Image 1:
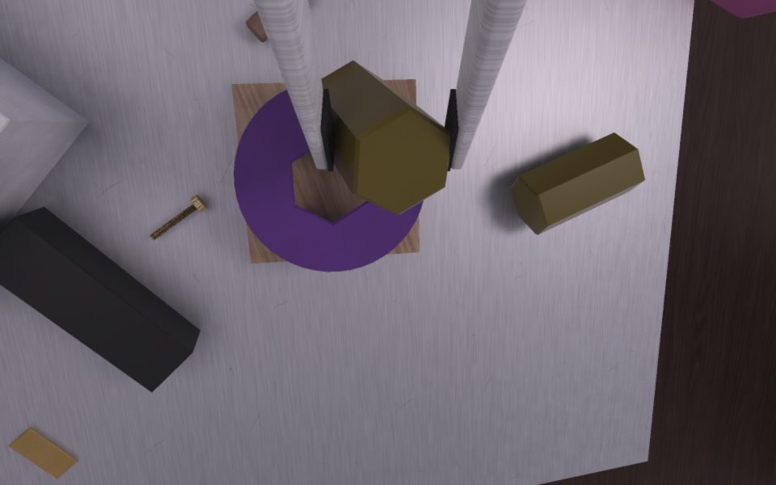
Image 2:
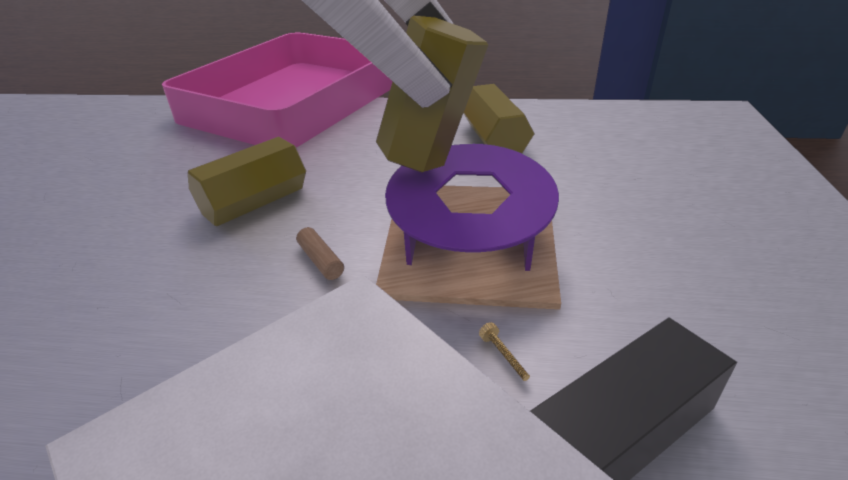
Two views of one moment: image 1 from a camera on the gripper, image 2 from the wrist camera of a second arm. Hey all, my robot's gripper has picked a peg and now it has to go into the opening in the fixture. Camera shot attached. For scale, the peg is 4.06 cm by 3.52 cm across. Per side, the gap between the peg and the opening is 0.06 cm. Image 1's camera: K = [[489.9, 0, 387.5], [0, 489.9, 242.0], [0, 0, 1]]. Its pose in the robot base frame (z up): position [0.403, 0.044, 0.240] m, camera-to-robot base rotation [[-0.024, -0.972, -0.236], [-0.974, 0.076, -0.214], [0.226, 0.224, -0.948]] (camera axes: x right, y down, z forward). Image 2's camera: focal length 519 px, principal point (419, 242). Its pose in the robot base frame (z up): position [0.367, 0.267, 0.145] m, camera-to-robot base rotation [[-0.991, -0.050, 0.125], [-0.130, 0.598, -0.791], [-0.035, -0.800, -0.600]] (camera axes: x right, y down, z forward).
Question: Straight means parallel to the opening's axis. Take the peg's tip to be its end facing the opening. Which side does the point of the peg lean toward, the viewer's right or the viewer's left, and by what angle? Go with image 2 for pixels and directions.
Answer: The viewer's left, 20°
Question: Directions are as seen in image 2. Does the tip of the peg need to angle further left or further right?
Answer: Further right
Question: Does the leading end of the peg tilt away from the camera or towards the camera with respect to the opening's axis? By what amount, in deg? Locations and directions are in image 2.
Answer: Towards, 10°
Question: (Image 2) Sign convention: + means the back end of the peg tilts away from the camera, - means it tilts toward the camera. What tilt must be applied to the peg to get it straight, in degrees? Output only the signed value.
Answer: -10
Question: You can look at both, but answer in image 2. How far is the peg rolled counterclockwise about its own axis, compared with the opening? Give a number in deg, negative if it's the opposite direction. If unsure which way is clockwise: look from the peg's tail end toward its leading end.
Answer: -3
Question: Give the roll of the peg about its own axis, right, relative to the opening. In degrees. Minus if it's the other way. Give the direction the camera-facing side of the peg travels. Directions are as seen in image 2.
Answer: -3
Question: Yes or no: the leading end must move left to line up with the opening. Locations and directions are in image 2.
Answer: No
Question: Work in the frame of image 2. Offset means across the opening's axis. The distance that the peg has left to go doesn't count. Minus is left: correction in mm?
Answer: 35 mm
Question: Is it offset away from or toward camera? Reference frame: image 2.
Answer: Away
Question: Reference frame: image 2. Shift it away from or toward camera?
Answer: Toward
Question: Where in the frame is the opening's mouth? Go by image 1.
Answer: (330, 182)
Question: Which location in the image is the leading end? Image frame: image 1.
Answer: (350, 105)
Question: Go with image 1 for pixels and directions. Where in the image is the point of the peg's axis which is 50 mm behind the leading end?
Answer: (385, 144)
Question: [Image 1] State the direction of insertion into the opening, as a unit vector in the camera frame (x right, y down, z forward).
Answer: [-0.13, -0.23, 0.96]
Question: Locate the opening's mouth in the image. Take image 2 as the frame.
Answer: (472, 191)
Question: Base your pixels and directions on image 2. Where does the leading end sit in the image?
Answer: (409, 155)
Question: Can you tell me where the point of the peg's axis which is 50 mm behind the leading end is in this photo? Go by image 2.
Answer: (437, 68)
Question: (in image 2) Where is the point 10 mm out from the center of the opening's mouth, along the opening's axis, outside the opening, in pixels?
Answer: (473, 176)
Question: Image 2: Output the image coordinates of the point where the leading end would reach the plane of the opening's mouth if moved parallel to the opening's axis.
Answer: (410, 177)
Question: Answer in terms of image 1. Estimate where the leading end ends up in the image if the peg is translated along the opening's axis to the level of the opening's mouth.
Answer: (348, 107)
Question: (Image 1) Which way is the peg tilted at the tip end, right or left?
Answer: Left
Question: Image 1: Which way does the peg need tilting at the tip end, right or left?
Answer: Right
